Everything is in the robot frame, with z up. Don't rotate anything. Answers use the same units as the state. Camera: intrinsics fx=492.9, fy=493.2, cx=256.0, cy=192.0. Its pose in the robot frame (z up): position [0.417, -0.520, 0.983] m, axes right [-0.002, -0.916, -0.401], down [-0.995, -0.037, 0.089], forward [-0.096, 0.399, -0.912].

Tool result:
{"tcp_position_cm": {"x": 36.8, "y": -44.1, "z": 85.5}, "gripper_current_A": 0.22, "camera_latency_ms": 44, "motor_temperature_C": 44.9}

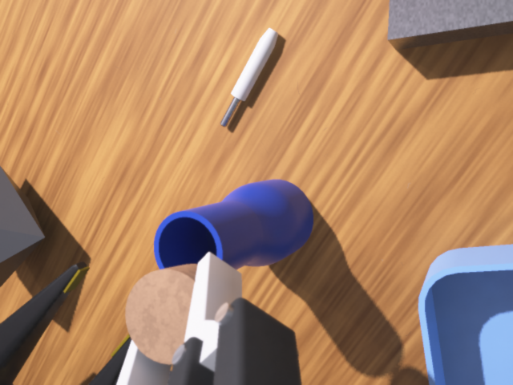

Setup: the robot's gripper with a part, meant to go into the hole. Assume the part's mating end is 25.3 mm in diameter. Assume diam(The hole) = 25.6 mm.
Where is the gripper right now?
{"x": 36.8, "y": -44.1, "z": 85.5}

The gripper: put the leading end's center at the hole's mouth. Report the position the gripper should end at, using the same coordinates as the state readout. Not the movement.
{"x": 38.1, "y": -42.6, "z": 84.9}
